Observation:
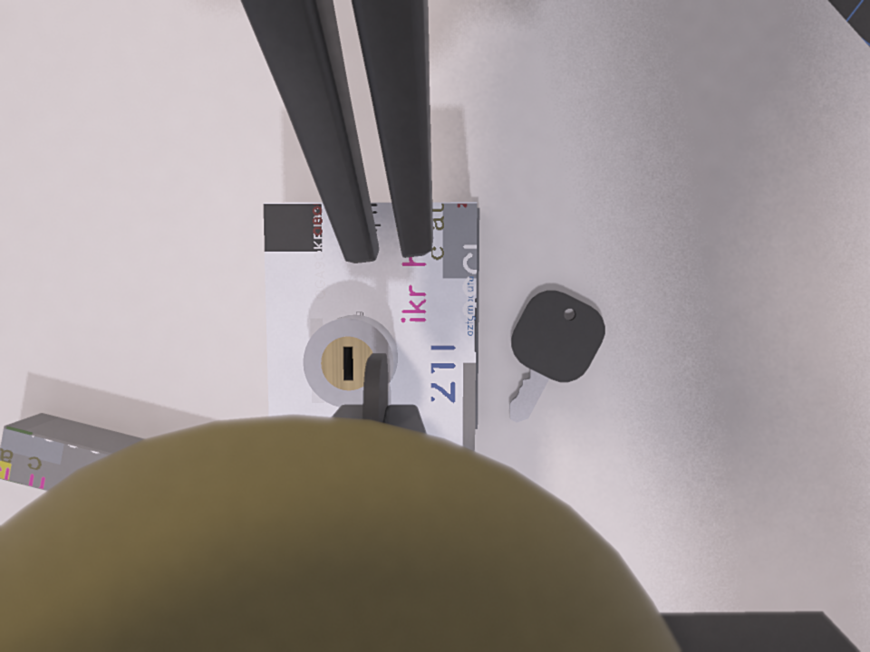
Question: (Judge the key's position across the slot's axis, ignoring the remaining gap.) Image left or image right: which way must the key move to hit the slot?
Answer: Image left
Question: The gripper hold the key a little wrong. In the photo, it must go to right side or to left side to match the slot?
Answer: Left side
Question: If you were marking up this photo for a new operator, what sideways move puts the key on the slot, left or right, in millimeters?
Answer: Left, 10.0 mm
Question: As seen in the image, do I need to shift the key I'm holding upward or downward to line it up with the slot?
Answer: upward
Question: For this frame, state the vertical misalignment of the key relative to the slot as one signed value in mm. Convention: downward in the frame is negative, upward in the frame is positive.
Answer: -8.1 mm
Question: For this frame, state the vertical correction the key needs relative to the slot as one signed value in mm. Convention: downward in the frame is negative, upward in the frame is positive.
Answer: +8.1 mm
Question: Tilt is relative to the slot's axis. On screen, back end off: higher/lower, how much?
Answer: Higher, 2°
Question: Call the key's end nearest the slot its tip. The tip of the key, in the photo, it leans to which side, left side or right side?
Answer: left
